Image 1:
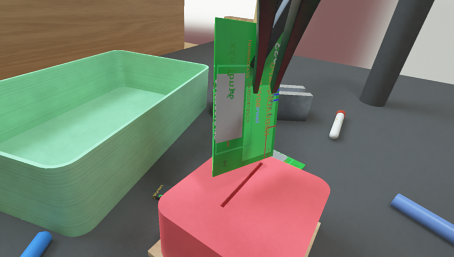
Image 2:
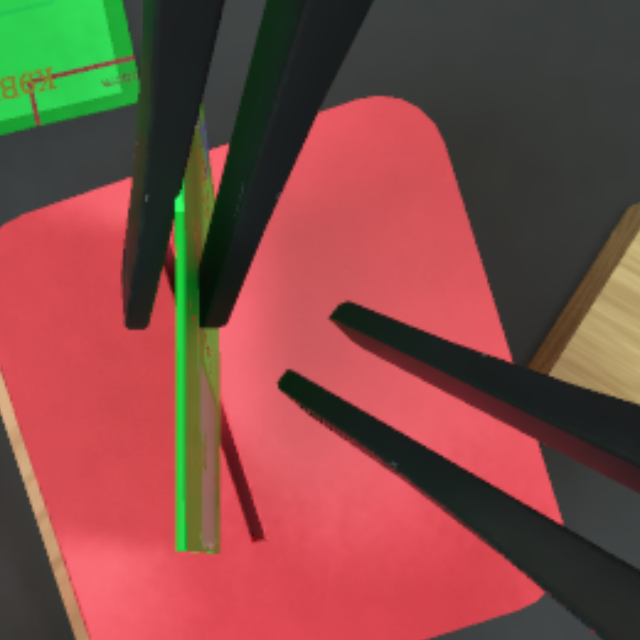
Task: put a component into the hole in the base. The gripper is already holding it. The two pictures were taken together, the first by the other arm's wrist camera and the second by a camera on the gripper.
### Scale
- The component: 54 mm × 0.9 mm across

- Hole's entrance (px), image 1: [244, 181]
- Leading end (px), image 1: [245, 165]
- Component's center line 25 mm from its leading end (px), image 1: [247, 129]
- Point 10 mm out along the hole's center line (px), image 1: [246, 170]
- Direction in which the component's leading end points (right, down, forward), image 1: [-0.03, 0.95, 0.31]
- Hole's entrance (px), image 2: [211, 390]
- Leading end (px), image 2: [217, 388]
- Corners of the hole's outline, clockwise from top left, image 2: [157, 242], [169, 238], [265, 537], [253, 541]
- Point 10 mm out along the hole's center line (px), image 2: [221, 387]
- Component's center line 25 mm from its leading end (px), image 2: [210, 364]
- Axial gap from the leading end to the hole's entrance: 13 mm
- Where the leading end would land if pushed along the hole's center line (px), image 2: [203, 393]
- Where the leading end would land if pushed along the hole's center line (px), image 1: [242, 180]

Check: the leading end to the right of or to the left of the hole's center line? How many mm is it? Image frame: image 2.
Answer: 1 mm left

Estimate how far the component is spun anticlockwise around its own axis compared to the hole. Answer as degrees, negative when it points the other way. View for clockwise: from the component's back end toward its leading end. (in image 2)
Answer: -17.8

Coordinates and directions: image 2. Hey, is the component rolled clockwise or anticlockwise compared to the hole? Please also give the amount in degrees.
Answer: 17.8° clockwise

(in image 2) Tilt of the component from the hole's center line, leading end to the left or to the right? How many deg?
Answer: 12.1° right

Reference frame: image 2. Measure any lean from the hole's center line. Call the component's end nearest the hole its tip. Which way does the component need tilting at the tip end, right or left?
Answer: Left

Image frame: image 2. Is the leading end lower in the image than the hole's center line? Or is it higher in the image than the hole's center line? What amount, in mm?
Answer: 0 mm

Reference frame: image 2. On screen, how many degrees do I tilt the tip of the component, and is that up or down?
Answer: 5.0°, up

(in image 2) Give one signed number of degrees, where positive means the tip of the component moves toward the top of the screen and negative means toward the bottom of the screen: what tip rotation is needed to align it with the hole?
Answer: 5.0

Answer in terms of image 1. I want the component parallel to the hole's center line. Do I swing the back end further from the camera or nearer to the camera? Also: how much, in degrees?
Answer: 11.8° nearer

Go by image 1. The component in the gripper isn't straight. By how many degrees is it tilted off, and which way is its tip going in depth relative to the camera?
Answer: 11.8°, tip toward the camera
